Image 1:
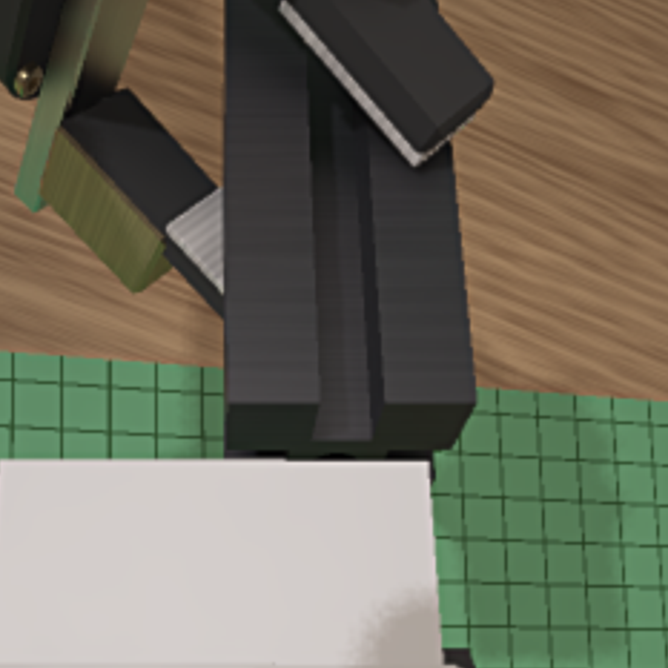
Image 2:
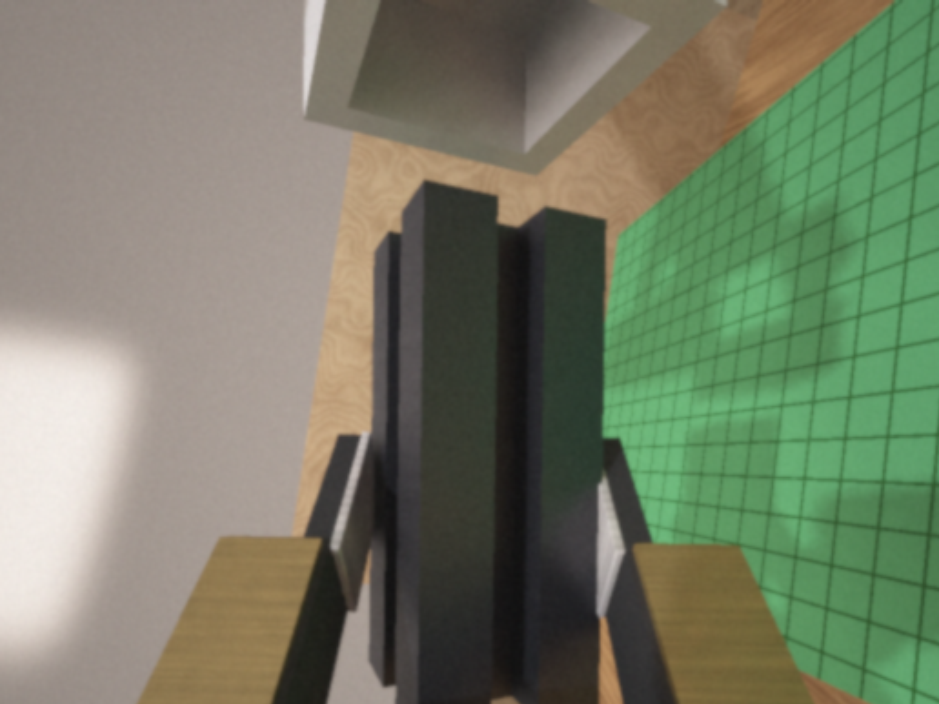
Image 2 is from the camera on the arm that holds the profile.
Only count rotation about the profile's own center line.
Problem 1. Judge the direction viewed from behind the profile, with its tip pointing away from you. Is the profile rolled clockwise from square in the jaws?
yes
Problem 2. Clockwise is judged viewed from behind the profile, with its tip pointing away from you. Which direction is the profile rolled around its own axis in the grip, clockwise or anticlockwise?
clockwise
